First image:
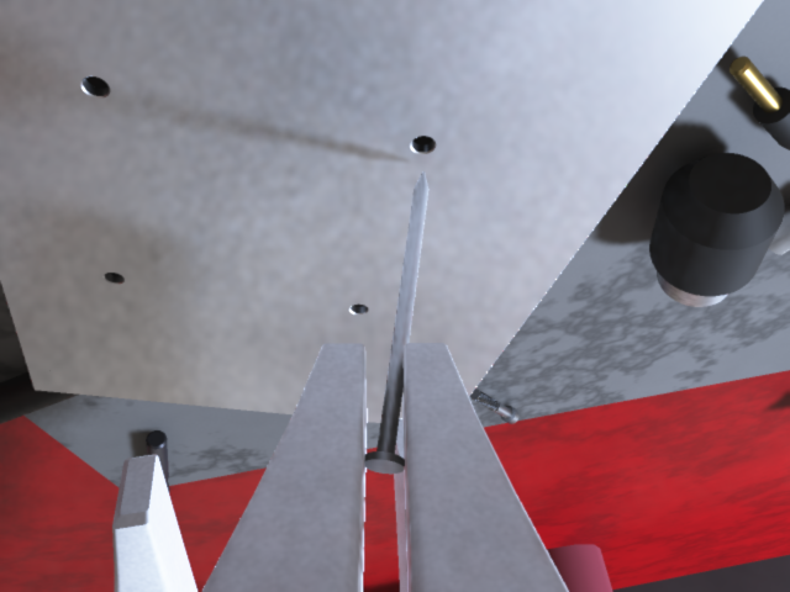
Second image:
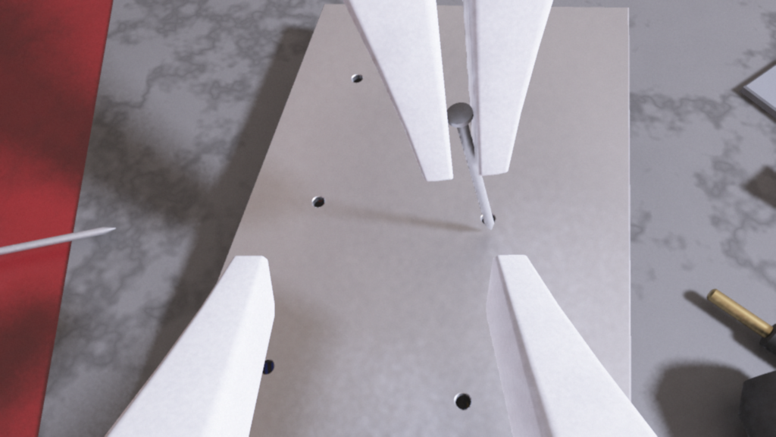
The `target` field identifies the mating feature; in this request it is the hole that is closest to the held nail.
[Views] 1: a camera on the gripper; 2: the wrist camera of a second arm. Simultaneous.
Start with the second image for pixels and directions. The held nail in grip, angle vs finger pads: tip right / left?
right
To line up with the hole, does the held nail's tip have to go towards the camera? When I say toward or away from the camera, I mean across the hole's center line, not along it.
no
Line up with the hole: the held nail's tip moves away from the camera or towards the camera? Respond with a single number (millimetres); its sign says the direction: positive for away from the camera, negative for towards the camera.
4.1
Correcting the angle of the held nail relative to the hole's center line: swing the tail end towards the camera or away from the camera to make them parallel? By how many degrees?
3 deg away
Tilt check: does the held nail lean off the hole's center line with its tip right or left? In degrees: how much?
7 deg right
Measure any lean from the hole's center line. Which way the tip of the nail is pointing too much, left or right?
It points too much to the right.
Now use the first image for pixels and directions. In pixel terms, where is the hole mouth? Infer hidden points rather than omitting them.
[423, 145]
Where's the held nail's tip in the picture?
[423, 172]
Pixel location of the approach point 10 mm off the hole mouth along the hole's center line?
[425, 194]
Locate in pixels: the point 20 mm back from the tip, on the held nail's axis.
[409, 278]
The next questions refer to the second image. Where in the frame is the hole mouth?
[488, 218]
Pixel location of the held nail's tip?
[491, 229]
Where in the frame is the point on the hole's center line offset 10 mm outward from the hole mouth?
[488, 197]
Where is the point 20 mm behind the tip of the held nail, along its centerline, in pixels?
[480, 189]
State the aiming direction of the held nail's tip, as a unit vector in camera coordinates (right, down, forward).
[0.28, 0.46, 0.84]
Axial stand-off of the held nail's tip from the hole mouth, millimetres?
1.6 mm
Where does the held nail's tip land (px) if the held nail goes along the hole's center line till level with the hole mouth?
[490, 232]
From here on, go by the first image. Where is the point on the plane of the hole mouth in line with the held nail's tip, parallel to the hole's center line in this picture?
[423, 164]
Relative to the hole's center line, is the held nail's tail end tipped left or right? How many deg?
8 deg left
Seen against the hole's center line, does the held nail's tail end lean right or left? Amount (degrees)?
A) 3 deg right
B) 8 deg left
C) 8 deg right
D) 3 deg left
B
